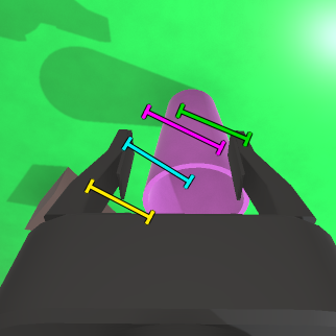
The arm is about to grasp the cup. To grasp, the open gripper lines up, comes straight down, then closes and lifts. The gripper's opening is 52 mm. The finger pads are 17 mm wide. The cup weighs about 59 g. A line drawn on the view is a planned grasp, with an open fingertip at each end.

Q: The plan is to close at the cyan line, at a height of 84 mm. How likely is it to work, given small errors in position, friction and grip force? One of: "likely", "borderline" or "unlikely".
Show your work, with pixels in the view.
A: Open fingertips: (127, 143) and (189, 181)
Way in: clear.
The fingers overlap it by 18 mm from their tips.
Width at the pads: 6 mm
Once gripped, the pads press on it about 5° from head-on.
Weight: about 59 g
Center of mass: (193, 144), 30 mm horizontally from the middle of where it's gripped
The pads can hold that.
Answer: likely
